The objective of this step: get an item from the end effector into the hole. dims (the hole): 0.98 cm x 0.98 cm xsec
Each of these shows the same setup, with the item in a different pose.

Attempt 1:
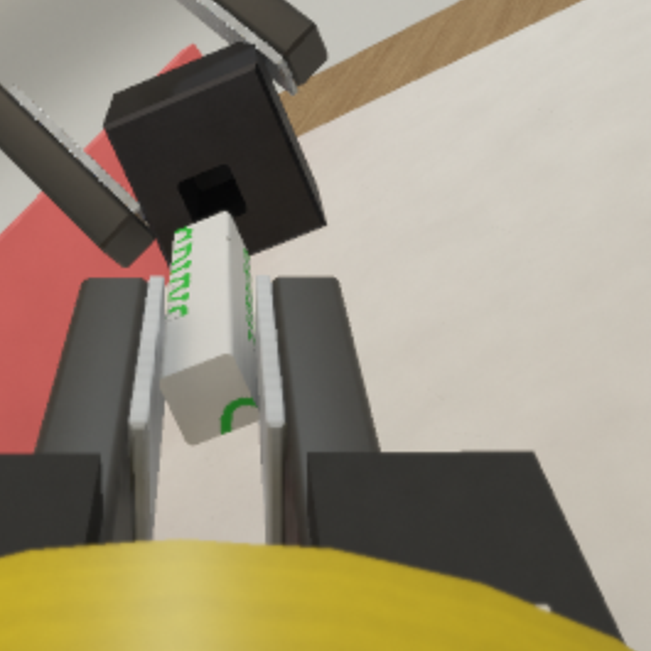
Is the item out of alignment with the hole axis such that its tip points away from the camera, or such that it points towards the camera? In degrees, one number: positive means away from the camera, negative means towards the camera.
0

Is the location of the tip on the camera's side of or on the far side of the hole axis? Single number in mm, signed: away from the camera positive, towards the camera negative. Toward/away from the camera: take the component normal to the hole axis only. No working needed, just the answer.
0
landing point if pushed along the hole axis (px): (213, 197)
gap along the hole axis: 24 mm

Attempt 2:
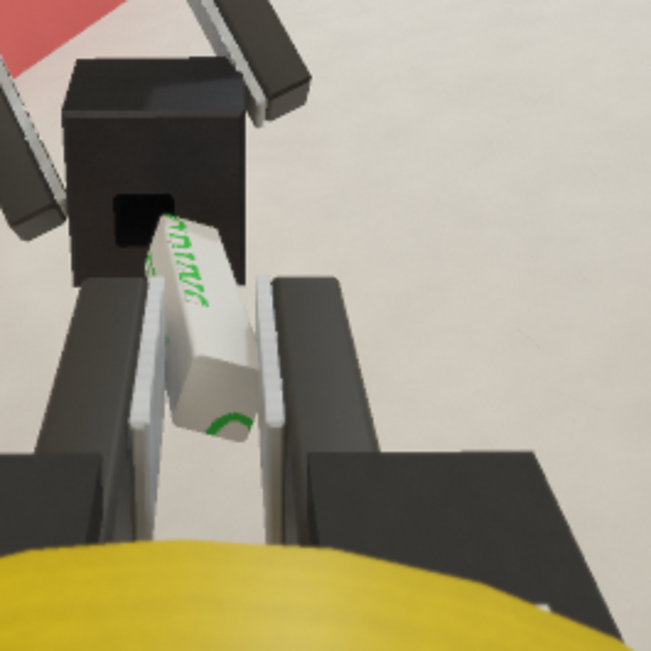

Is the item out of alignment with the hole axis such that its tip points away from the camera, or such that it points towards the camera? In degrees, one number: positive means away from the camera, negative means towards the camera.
10

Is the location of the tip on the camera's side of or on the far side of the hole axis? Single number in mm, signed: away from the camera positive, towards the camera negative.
-1
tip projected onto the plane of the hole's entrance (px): (182, 219)
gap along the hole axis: 9 mm

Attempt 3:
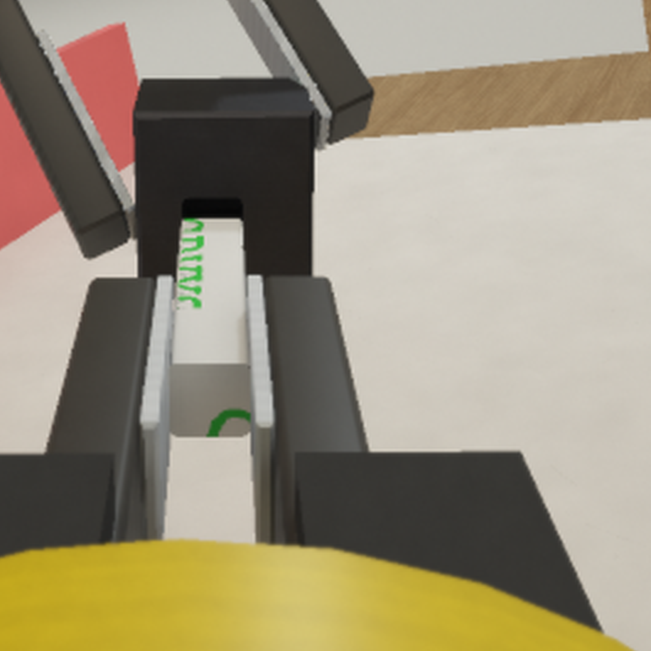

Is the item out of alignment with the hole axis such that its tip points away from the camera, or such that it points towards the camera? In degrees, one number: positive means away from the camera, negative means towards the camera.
0

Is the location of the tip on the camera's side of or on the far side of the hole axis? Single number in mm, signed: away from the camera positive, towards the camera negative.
0
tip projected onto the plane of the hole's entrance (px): (212, 226)
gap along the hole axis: 9 mm

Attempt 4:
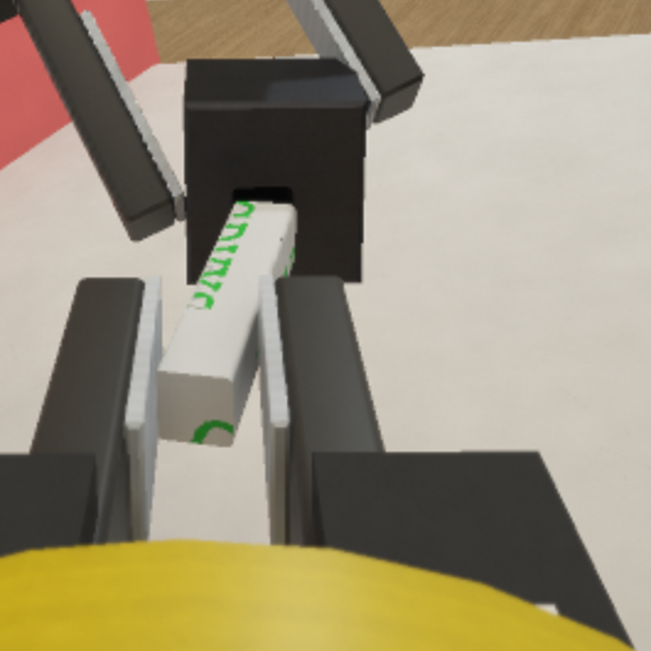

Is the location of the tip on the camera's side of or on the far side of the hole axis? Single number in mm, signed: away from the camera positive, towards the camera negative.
-2
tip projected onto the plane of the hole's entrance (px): (262, 205)
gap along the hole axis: 10 mm

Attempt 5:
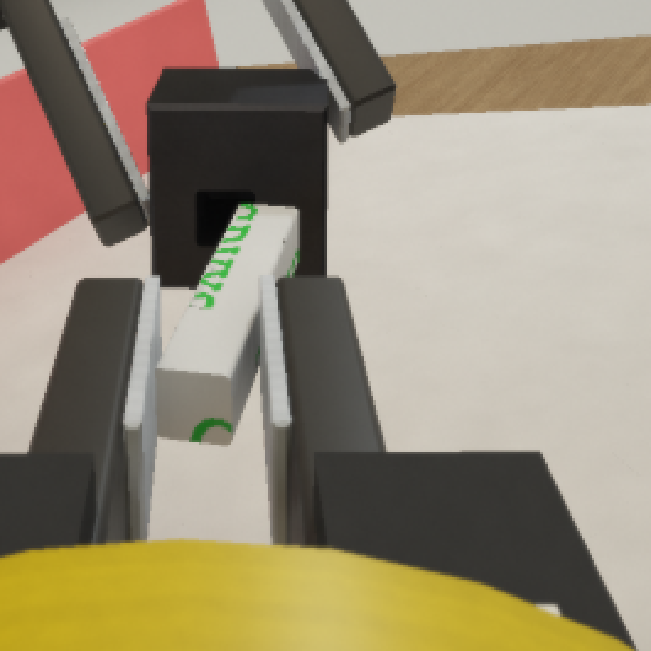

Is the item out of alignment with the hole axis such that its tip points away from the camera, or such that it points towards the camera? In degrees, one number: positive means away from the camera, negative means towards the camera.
-4

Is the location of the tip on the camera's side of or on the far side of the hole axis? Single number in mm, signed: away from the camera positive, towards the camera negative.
-2
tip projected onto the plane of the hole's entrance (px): (270, 211)
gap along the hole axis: 10 mm

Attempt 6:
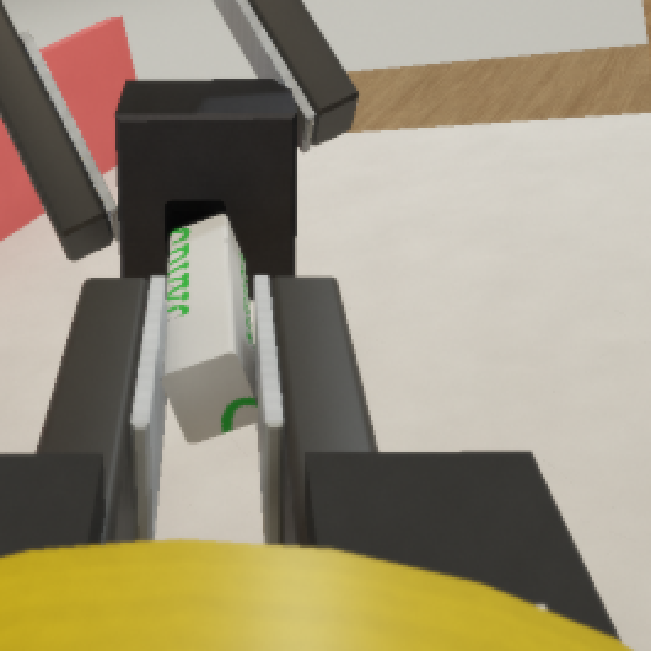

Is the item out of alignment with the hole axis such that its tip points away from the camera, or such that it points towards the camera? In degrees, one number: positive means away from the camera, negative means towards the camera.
1

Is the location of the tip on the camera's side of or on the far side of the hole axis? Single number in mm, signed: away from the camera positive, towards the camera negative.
0
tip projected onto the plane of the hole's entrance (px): (208, 230)
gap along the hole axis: 9 mm

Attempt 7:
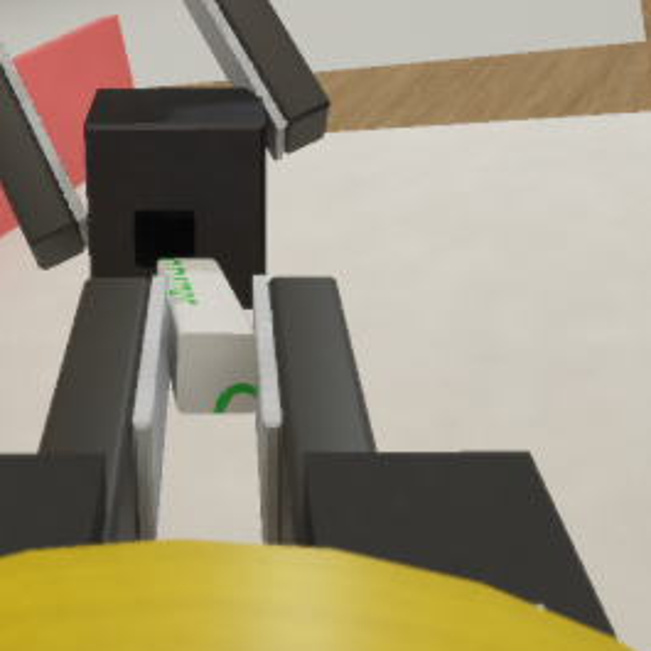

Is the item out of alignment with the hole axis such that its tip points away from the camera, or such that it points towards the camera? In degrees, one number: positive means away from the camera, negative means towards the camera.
13

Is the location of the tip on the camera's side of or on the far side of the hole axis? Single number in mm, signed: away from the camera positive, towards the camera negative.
4
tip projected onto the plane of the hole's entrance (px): (188, 266)
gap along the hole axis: 9 mm

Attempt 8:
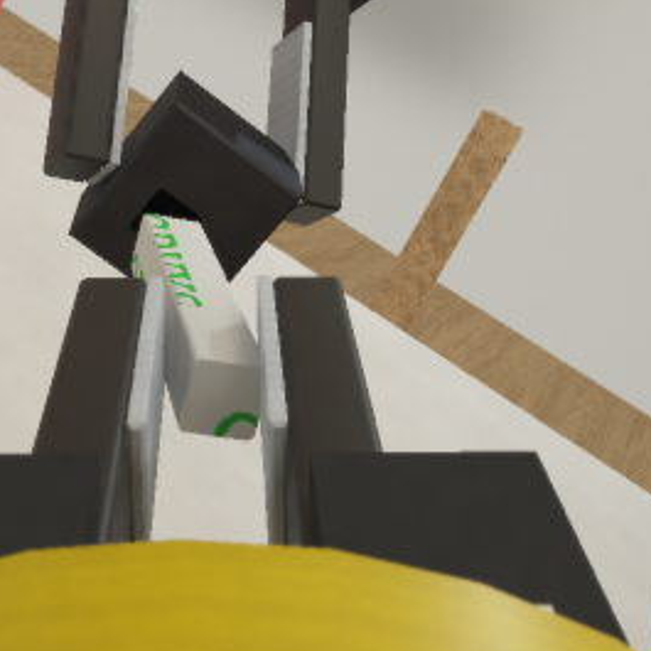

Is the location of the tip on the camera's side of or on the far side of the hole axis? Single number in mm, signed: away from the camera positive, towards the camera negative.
-7
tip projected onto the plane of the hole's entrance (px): (173, 186)
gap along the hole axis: 30 mm
